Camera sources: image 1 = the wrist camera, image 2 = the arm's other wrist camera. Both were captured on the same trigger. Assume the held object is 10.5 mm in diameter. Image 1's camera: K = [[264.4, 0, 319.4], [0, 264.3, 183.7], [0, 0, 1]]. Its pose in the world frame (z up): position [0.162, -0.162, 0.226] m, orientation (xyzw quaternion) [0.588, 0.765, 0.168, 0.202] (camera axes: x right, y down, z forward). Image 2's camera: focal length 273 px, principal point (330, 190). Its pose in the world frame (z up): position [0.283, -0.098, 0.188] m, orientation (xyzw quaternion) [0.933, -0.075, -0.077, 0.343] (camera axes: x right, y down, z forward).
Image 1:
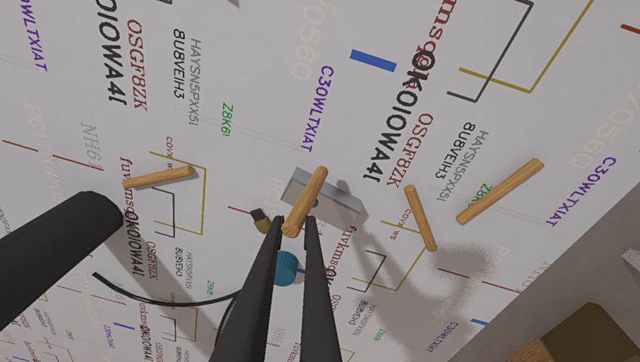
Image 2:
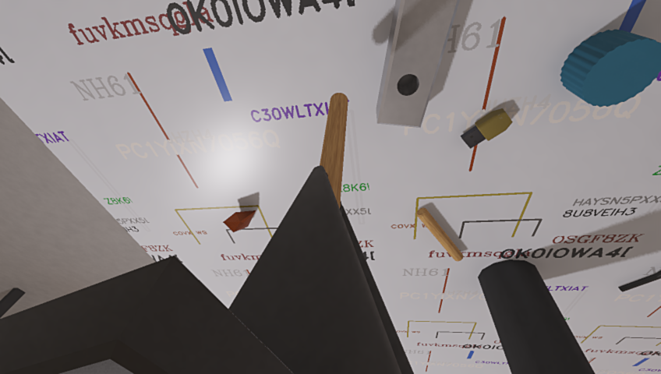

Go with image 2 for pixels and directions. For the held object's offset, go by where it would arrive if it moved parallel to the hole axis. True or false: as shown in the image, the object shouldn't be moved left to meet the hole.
True
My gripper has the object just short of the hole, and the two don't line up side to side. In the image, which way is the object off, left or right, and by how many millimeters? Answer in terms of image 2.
Left, 40 mm
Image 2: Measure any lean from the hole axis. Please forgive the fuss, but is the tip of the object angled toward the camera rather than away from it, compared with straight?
Yes
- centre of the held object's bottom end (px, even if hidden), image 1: (322, 171)
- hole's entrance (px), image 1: (311, 202)
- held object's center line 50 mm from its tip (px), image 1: (305, 201)
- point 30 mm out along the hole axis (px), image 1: (306, 222)
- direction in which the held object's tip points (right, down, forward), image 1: [0.23, -0.45, 0.87]
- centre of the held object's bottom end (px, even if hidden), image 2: (339, 99)
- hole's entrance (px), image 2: (408, 85)
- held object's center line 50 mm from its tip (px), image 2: (332, 156)
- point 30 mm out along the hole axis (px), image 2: (415, 106)
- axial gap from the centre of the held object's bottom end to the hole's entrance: 10 mm
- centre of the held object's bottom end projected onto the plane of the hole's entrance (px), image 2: (340, 93)
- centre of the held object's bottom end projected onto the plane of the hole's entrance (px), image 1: (323, 165)
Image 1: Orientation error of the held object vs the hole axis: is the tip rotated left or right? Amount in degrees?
right, 7°
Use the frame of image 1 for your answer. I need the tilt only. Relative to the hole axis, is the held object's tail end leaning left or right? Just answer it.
left
